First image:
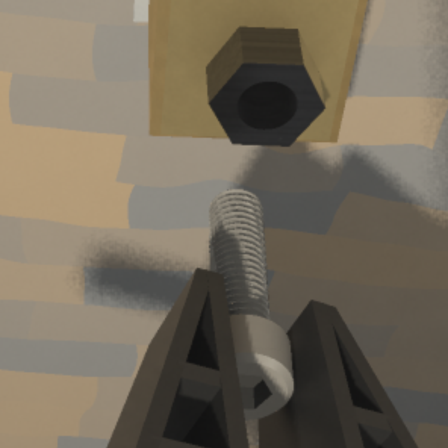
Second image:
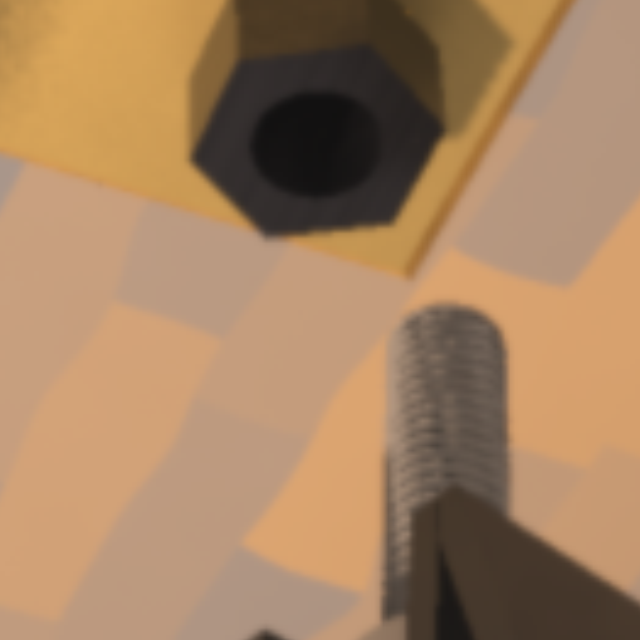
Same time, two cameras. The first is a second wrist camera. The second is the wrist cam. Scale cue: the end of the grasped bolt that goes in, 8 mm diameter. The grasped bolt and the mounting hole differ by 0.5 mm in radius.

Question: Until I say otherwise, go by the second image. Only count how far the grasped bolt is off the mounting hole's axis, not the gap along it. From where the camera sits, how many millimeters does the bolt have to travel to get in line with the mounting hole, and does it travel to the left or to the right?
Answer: 7.5 mm, to the left
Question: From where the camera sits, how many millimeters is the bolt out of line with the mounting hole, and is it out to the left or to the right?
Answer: 7.5 mm, to the right
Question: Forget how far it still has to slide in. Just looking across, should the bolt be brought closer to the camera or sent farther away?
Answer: closer
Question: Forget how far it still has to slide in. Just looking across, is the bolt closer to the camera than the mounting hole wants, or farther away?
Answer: farther away
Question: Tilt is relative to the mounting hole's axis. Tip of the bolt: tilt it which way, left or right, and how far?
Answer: 4° to the left
